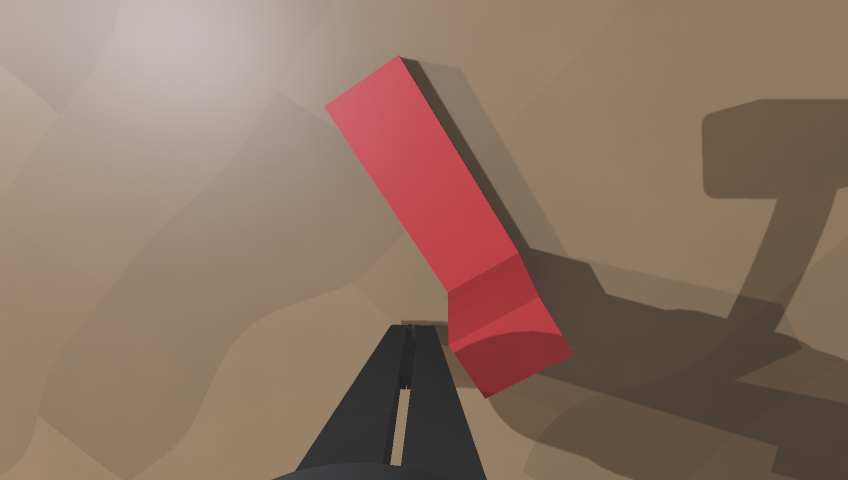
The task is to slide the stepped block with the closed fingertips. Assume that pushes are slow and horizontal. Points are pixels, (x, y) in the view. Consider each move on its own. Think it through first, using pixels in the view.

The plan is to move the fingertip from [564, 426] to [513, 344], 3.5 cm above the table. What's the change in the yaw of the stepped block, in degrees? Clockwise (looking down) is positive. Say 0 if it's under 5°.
Center of mass: [467, 252]
Looking along the push, its line passes 0.1 cm right of the center of mass.
That leaves almost no lever to turn it.
Answer: 0

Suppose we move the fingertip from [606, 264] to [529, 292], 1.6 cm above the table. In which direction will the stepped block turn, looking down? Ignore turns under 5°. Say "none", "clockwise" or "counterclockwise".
Center of mass: [467, 252]
Looking along the push, its line passes 2.0 cm left of the center of mass.
Pushing on the left turns it clockwise.
Answer: clockwise
